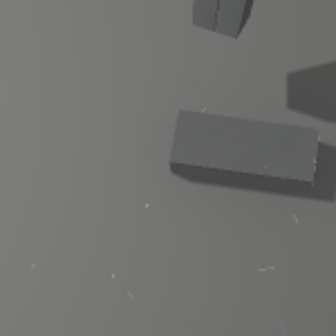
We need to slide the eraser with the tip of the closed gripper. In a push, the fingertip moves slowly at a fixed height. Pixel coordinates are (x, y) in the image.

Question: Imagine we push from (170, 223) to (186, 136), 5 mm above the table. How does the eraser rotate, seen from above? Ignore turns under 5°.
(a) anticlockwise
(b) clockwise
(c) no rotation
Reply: b
